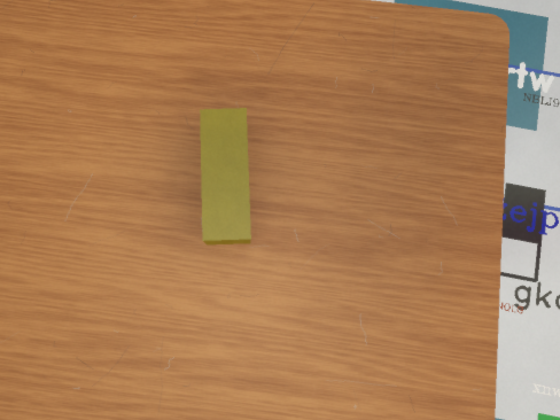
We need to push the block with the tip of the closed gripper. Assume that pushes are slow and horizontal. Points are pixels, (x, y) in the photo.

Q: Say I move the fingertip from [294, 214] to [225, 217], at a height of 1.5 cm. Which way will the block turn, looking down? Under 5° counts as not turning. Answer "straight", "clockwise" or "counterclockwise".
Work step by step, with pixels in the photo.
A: In the photo, it goes mostly left.
The center of mass is at [225, 178].
The push's line passes below the center of mass.
Pushing left, below the center of mass, turns it clockwise.
Answer: clockwise
